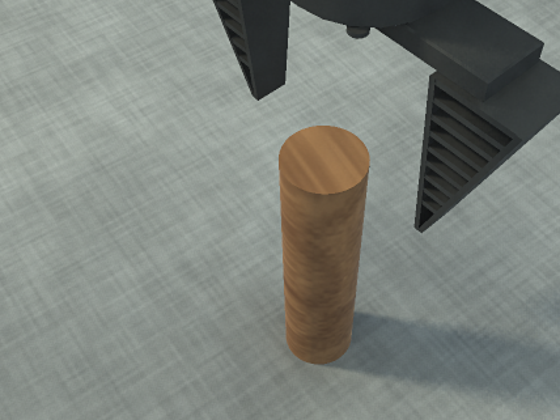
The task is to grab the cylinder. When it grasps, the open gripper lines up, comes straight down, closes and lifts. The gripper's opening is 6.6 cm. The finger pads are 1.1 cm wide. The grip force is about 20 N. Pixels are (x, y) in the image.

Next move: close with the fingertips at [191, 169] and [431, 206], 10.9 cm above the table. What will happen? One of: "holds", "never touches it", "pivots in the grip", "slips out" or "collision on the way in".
never touches it
